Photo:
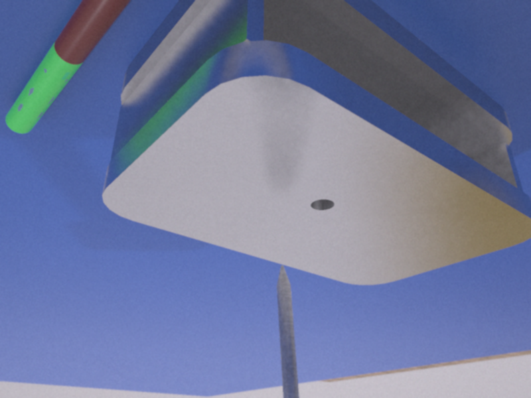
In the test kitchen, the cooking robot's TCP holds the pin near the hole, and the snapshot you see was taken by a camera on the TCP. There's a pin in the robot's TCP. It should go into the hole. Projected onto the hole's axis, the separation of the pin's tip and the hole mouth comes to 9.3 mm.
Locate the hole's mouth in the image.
(322, 204)
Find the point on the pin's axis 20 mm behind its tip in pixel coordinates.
(288, 363)
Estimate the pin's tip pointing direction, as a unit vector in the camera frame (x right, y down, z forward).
[-0.05, -0.87, 0.49]
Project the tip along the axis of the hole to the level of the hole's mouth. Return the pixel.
(281, 225)
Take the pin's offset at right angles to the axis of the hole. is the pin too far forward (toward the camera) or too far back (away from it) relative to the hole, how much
too far back, 9.5 mm
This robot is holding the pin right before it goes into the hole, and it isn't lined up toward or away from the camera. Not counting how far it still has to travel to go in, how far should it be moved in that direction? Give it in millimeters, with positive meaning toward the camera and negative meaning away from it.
+9.5 mm
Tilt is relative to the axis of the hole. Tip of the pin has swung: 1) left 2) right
1
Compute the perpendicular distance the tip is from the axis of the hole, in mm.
13.0 mm
